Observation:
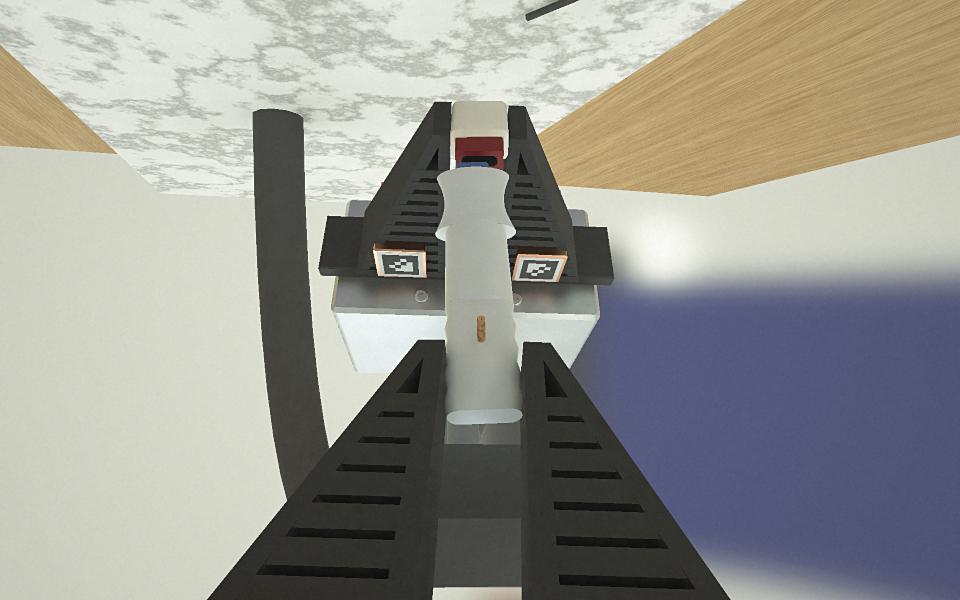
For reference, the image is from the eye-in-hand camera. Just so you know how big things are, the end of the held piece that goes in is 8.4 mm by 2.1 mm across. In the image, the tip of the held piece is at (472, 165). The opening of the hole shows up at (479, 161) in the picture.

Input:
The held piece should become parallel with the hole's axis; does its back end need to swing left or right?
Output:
left
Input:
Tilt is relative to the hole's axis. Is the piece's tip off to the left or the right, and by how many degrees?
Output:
The left, 2°
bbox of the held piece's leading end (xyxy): [457, 161, 487, 169]
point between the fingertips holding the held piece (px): (484, 362)
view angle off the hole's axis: 34 degrees
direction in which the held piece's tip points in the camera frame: [-0.04, -0.74, 0.67]
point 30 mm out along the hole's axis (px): (479, 238)
